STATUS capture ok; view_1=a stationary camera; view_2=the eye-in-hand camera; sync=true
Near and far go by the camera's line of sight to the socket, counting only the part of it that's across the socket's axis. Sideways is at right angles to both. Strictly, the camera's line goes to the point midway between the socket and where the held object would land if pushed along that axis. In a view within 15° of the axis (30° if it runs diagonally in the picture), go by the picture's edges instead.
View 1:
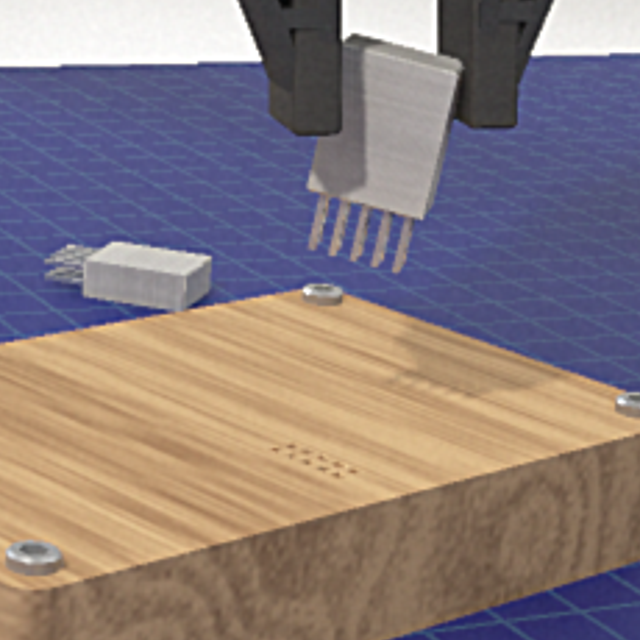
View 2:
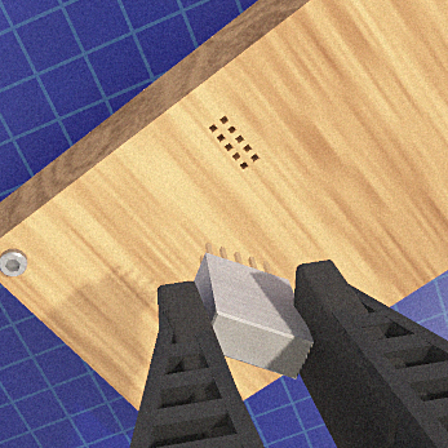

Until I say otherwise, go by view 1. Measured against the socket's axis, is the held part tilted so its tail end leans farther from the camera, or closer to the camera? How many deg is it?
Closer, 4.9°

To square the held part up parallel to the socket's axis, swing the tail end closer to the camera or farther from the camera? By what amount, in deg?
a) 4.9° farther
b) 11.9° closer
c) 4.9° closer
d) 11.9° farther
a

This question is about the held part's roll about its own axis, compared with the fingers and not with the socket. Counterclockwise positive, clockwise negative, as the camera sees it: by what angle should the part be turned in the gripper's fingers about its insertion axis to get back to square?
24.1°

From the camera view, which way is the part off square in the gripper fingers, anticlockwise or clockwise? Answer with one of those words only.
clockwise

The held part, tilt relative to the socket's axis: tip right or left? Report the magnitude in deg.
Left, 7.0°

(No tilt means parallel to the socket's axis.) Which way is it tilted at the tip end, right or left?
left

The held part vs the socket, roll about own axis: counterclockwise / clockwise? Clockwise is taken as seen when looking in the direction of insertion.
Counterclockwise

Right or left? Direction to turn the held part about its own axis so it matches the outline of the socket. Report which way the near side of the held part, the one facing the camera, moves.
Left

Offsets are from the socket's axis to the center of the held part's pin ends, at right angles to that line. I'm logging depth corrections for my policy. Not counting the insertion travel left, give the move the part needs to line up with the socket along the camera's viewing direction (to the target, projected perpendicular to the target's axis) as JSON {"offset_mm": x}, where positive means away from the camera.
{"offset_mm": -12.6}

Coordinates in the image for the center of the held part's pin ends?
(355, 257)

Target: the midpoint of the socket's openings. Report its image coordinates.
(315, 459)

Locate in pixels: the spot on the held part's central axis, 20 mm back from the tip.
(394, 91)

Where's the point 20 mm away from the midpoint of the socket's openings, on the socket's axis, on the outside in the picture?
(332, 290)

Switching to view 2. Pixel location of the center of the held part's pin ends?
(233, 260)

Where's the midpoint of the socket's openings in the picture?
(234, 143)

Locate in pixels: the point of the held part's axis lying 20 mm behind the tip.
(251, 327)

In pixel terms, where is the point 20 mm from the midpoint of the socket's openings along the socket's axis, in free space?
(262, 192)

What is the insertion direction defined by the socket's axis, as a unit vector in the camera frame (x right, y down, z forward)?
[-0.05, -0.38, 0.92]

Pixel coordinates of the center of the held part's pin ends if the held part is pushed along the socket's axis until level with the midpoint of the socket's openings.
(209, 201)

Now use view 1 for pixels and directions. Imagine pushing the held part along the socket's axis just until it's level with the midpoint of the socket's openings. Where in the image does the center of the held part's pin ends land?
(338, 427)
